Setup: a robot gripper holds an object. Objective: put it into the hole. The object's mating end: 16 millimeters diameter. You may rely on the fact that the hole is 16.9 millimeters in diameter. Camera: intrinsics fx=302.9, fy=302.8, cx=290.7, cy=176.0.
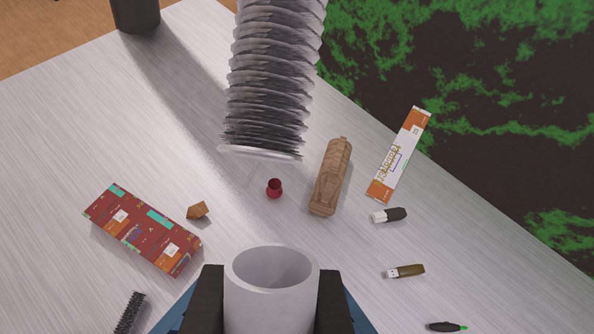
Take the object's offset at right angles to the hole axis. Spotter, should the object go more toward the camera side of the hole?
No

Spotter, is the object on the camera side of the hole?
Yes

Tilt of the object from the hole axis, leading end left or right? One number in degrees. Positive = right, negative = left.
-5

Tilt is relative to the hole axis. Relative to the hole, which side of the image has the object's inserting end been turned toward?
Left

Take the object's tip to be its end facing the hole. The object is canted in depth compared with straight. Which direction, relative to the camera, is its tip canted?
Toward the camera

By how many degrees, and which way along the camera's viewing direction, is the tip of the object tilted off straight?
14° toward the camera
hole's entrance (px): [272, 264]
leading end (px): [260, 158]
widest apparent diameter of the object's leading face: 82 px
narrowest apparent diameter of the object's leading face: 3 px
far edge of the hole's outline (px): [272, 245]
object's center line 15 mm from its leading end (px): [272, 75]
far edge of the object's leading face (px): [260, 159]
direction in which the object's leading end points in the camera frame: [-0.15, 0.99, 0.01]
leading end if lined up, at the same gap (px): [278, 155]
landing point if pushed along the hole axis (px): [254, 274]
